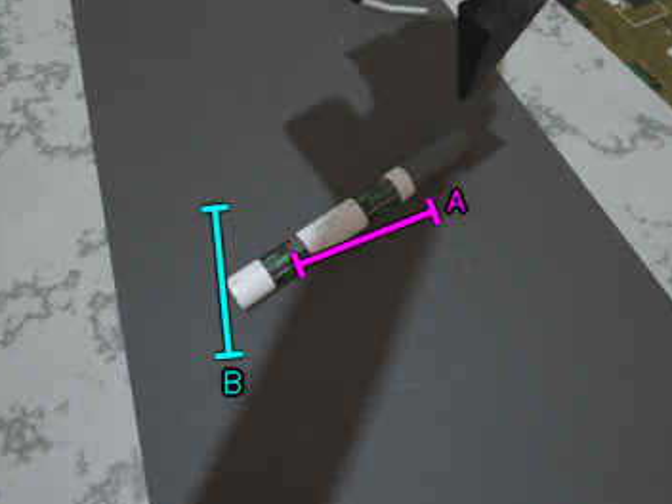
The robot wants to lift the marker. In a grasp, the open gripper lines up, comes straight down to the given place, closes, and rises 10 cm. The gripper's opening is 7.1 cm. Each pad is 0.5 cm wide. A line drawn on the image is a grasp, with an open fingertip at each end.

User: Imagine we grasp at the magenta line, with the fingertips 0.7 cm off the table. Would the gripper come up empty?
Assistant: Yes
